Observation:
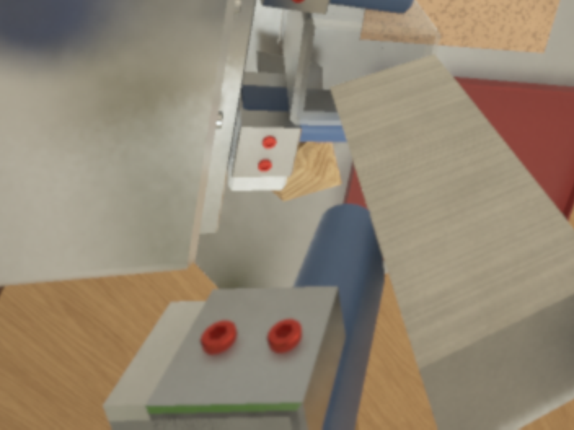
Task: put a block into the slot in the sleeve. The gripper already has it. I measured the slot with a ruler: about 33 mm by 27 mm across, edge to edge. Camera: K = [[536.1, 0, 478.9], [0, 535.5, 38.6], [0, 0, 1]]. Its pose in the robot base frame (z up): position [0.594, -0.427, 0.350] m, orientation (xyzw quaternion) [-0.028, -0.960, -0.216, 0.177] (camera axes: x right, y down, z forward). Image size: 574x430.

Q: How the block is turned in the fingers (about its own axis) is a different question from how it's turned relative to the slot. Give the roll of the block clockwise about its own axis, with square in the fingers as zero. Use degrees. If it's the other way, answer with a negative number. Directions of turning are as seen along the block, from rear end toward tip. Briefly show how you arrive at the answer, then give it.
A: Across its tip, its midline runs from [341, 123] to [442, 89]
Square in the fingers, that would run from [340, 117] to [442, 95]
So it's rolled about 8° counterclockwise
So: -8
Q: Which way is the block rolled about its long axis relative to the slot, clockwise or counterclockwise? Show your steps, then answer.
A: Across its tip, its midline runs from [341, 123] to [442, 89]
Matched to the slot, that would run from [340, 104] to [441, 107]
So it's rolled about 23° counterclockwise
So: counterclockwise
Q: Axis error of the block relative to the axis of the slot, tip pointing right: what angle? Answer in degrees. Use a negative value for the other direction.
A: -2
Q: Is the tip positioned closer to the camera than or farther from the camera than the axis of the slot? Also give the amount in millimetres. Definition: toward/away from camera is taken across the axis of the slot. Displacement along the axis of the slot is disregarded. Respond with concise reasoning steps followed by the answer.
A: Tip at [393, 106], slot at [367, 76]
Gap along the axis ≈ 10.5 mm
Pushed straight in, it lands at [385, 88]
Its miss has a component of 17.7 px farther from the camera
Scale that way ≈ 2.86 px/mm
Offset = 17.7 / 2.86 = 6.2 mm
So: 6.2 mm farther
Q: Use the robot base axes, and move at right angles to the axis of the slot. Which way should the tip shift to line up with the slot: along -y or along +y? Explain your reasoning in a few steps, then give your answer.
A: Move right ≈ -3.8 mm, along [-0.96, -0.26, 0.00]
Move farther from the camera ≈ -6.2 mm, along [-0.26, 0.96, 0.00]
y: -3.8 × -0.26 + -6.2 × 0.96 = -5.0 mm
So: -y
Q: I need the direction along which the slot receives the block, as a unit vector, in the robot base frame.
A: [0.00, 0.00, -1.00]
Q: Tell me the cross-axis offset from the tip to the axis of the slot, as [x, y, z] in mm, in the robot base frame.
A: [5.3, -5.0, 0.0]
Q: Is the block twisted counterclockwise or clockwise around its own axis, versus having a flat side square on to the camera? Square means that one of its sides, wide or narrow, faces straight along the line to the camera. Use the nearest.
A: clockwise
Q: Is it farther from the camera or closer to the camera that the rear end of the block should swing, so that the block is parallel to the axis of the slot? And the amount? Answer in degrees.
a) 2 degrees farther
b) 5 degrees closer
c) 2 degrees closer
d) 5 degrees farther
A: a
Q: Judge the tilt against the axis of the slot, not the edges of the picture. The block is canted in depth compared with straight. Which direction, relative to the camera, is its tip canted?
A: Away from the camera
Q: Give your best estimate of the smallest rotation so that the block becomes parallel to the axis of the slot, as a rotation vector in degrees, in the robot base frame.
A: [-3, 1, 0]
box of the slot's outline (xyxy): [303, 30, 429, 117]
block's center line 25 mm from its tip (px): [417, 152]
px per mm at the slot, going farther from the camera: 2.9
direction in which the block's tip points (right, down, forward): [-0.37, -0.36, 0.85]
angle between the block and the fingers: 22 degrees
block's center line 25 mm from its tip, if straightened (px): [414, 157]
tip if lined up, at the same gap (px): [373, 94]
